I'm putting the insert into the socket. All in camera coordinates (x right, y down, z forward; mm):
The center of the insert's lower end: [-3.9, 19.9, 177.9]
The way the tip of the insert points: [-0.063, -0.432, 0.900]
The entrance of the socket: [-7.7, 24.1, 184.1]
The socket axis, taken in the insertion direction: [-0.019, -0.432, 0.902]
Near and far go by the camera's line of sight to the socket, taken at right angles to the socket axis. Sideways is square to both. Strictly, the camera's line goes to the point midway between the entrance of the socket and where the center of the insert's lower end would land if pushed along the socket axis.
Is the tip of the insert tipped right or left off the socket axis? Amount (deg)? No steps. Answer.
Left, 3°
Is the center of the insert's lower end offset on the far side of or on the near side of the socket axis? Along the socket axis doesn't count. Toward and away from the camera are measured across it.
Near side
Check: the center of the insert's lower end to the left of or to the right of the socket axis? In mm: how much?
Right, 3.5 mm
